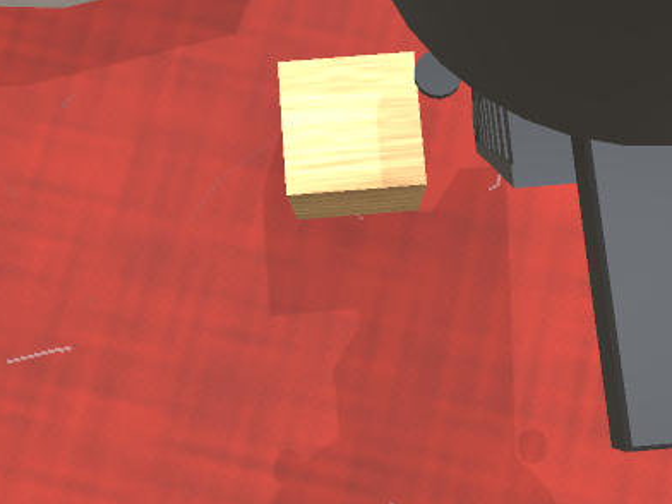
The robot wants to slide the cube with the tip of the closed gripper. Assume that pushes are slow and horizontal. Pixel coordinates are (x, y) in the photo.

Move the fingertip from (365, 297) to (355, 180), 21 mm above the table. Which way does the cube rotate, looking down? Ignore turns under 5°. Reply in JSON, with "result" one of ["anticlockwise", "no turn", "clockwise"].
{"result": "no turn"}
